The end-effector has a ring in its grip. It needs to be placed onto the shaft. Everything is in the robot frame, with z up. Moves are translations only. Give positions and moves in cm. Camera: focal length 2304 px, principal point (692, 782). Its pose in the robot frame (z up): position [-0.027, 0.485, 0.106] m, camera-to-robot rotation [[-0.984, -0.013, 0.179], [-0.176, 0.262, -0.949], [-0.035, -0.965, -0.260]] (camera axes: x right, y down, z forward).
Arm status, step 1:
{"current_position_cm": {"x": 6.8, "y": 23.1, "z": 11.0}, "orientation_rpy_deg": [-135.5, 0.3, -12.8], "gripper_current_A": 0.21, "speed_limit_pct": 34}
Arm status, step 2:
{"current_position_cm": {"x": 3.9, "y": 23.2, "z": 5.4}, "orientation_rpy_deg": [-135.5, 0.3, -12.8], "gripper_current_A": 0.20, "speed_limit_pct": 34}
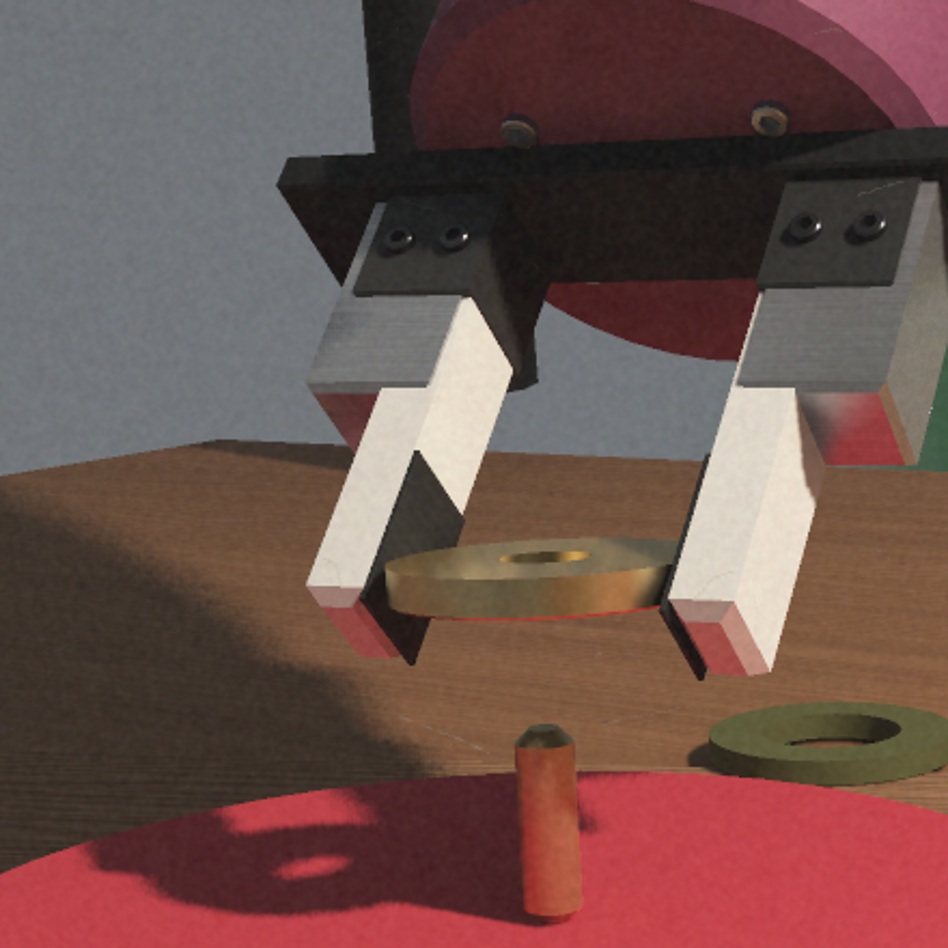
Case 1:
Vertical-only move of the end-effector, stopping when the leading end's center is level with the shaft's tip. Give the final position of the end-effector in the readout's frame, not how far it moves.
{"x": 3.9, "y": 23.2, "z": 3.9}
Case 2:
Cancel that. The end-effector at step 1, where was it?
{"x": 6.8, "y": 23.1, "z": 11.0}
